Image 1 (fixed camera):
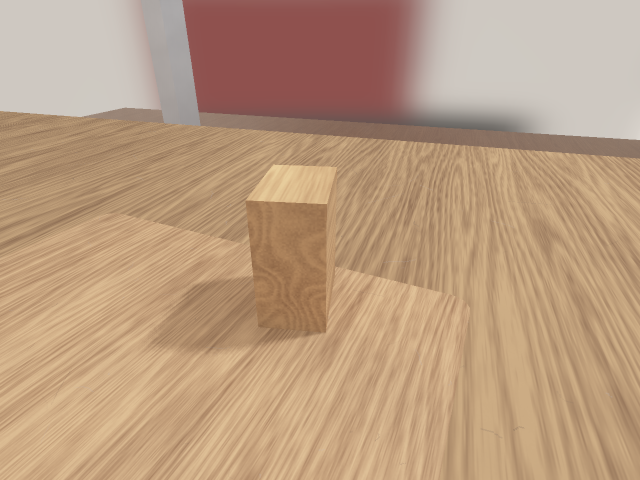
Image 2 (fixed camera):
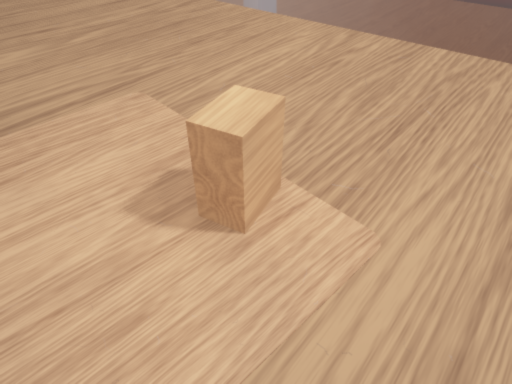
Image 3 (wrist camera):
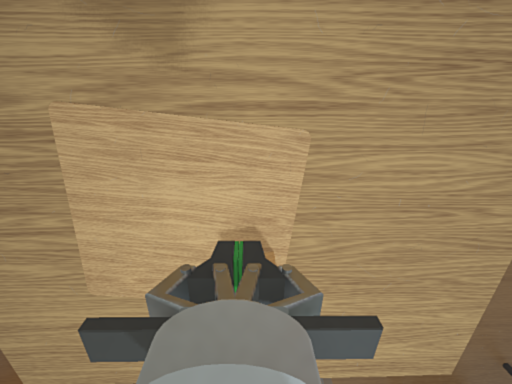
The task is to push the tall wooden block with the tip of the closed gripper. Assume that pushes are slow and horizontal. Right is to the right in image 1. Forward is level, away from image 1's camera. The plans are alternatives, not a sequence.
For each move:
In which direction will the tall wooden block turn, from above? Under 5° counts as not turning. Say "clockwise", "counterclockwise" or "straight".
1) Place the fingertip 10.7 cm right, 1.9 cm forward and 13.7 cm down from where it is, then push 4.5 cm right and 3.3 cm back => clockwise
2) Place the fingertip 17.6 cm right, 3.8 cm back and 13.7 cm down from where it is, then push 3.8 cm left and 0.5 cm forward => clockwise
